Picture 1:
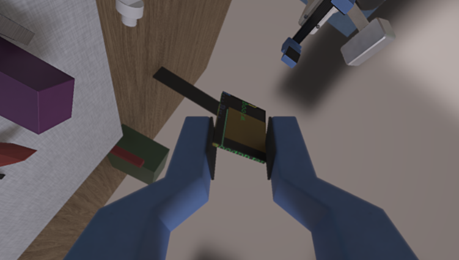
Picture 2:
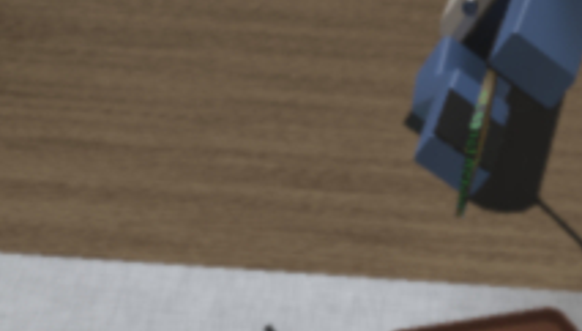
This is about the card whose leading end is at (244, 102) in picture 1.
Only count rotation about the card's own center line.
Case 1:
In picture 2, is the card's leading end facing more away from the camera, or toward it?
Toward

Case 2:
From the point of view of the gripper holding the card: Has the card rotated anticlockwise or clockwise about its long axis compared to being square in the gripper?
Clockwise

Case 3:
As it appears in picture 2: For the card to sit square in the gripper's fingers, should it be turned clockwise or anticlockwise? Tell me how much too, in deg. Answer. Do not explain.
Clockwise, 27.7°

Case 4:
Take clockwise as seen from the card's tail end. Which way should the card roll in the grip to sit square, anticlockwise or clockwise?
Anticlockwise

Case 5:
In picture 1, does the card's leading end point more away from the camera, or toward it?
Away

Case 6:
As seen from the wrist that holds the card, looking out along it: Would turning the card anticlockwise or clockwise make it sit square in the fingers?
Anticlockwise
